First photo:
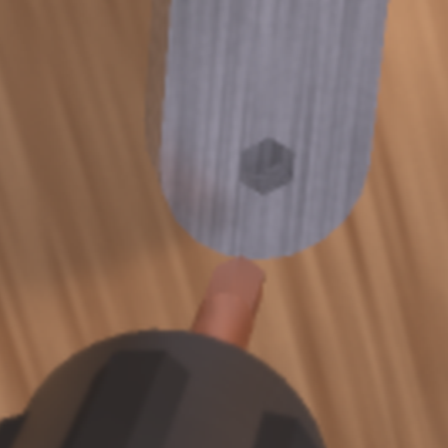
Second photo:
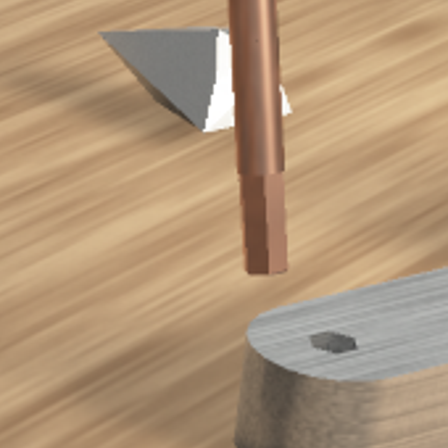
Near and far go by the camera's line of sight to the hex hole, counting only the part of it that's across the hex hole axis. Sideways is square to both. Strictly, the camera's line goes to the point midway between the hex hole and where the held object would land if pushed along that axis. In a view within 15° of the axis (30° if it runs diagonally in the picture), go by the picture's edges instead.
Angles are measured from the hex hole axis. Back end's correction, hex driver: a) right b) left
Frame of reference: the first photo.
a

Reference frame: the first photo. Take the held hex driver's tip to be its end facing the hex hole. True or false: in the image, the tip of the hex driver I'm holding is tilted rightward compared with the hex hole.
True

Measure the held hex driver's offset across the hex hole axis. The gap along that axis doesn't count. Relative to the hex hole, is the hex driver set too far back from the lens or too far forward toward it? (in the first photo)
Too far back from the lens, 5.1 mm.

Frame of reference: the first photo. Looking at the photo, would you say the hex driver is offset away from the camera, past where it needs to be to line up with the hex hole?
Yes

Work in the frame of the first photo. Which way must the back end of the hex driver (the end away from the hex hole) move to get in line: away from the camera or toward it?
Away from the camera

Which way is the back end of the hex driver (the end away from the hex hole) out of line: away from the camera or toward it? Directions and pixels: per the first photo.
Toward it

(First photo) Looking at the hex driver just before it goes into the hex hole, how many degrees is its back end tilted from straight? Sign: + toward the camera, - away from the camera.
+8°

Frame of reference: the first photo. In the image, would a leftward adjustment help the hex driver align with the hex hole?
No

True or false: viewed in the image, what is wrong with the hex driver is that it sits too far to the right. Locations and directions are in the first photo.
False

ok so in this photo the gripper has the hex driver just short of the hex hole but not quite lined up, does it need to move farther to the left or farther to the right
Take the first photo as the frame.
farther to the right
